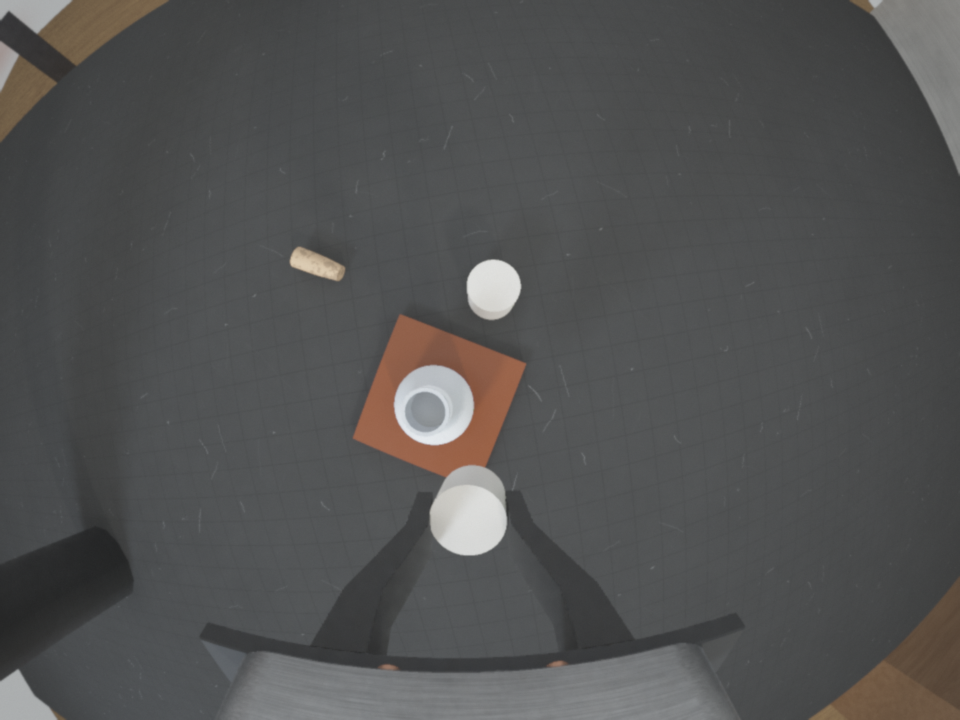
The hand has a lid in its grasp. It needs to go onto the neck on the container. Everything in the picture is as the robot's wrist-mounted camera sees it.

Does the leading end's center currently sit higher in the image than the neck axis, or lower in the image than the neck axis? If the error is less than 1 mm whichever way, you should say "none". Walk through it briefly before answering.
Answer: Leading end at (472, 496), neck at (425, 412)
Gap along the axis ≈ 2.6 mm
Pushed straight on, it lands at (472, 494)
Its miss has a component of 82.1 px down in the image
Scale that way ≈ 2.4 px/mm
Offset = 82.1 / 2.4 = 34.2 mm
So: lower
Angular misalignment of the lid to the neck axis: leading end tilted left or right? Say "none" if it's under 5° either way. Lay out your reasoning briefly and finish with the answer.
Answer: Leading end at (472, 496)
20 mm back along its center line: (469, 513)
If it were straight, that would be at (472, 512)
The difference has a component of 3.4 px left
At about 2.81 px/mm, that's 3.4 / 2.81 = 1.2 mm
Its tail end leans asin(1.2 / 20) = 3° that way, so its leading end points right
So: none
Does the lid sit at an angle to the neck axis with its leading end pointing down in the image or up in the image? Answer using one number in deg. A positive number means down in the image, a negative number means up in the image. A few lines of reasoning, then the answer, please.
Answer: Leading end at (472, 496)
20 mm back along its center line: (469, 513)
If it were straight, that would be at (472, 512)
The difference has a component of 0.4 px down in the image
At about 2.57 px/mm, that's 0.4 / 2.57 = 0.2 mm
Its tail end leans asin(0.2 / 20) = 1° that way, so its leading end points up in the image
So: -1
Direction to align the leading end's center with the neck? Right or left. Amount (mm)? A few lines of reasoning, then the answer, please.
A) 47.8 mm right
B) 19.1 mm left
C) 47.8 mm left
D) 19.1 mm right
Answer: Leading end at (472, 496), neck at (425, 412)
Gap along the axis ≈ 2.6 mm
Pushed straight on, it lands at (472, 494)
Its miss has a component of 47.3 px right
Scale that way ≈ 2.47 px/mm
Offset = 47.3 / 2.47 = 19.1 mm
So: B
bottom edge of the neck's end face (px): (425, 436)
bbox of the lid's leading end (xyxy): [440, 465, 505, 525]
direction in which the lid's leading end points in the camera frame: [0.05, 0.03, 1.00]
